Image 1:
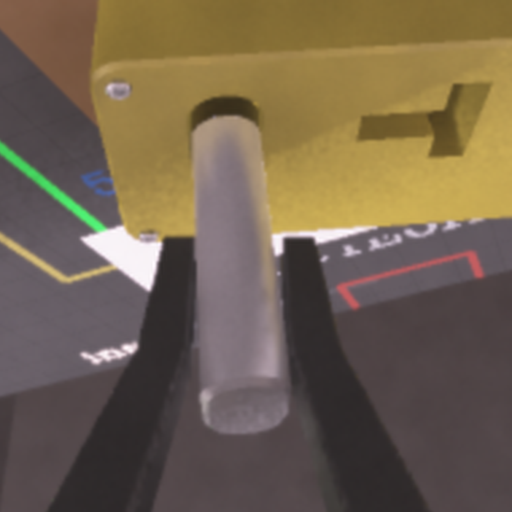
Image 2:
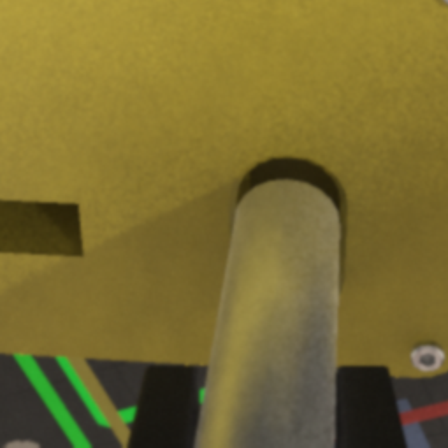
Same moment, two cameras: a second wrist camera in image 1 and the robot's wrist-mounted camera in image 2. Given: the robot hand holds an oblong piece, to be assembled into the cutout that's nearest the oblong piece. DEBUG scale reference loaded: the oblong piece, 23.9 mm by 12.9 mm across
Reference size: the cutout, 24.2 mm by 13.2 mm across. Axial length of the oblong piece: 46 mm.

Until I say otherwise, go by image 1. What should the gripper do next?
It's lined up and straight, so guide it straight in.

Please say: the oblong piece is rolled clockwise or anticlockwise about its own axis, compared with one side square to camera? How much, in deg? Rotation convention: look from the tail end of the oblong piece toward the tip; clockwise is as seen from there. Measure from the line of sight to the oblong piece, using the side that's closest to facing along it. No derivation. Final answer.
Clockwise, 2 deg
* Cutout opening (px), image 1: (225, 137)
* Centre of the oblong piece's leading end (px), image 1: (226, 149)
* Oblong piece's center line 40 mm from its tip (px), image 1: (243, 369)
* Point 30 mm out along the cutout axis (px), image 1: (237, 285)
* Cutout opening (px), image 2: (287, 240)
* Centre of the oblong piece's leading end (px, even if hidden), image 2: (287, 254)
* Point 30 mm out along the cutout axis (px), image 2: (269, 423)
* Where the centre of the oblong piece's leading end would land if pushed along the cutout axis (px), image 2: (288, 240)
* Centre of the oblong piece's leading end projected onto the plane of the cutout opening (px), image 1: (225, 137)
